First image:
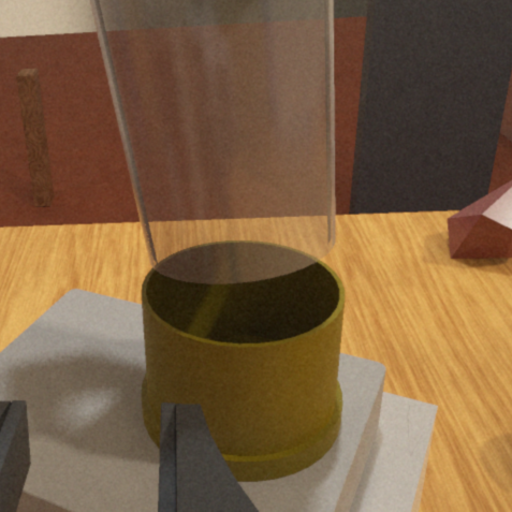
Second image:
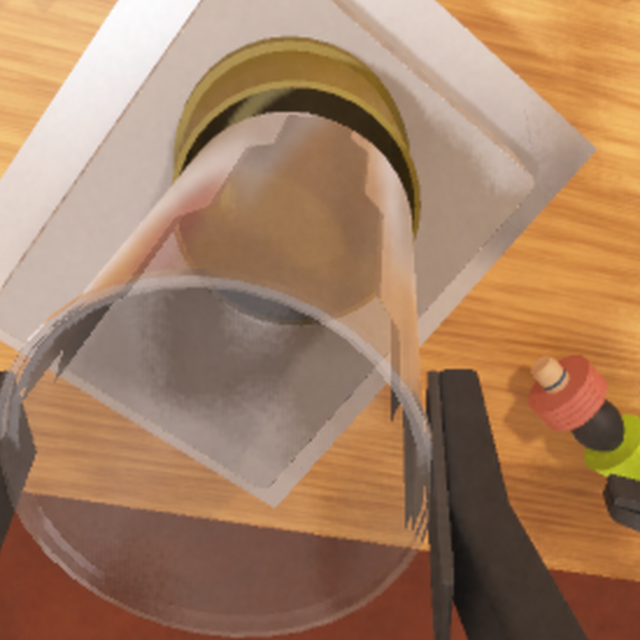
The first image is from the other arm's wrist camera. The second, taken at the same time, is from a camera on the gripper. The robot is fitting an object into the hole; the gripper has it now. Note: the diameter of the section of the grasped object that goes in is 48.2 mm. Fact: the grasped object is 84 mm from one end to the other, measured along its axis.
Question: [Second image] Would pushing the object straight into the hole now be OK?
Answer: No. Tilt the object's back end 9.0 deg right and 3.9 deg toward the camera, pivoting on its tip. Then slide it straight in.
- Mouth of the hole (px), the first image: [240, 287]
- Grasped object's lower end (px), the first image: [240, 244]
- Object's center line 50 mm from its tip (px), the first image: [216, 49]
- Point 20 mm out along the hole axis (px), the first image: [241, 220]
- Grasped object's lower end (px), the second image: [294, 229]
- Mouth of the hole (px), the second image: [296, 210]
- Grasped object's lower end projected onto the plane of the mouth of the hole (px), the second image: [293, 210]
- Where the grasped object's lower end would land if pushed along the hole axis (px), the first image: [239, 285]
